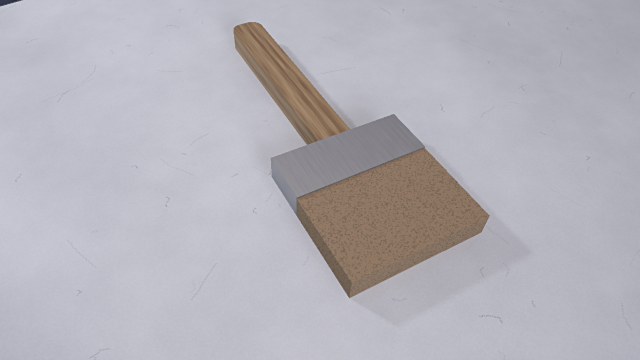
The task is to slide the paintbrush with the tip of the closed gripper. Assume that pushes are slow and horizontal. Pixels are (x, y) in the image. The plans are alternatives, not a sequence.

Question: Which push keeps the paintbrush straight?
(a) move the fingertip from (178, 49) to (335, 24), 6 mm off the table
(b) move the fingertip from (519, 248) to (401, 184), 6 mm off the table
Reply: (b)

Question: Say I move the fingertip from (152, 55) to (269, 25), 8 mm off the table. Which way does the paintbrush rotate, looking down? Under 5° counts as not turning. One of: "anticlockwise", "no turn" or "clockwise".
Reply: clockwise

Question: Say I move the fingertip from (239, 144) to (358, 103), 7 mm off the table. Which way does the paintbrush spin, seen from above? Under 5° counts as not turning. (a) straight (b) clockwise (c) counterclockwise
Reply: b
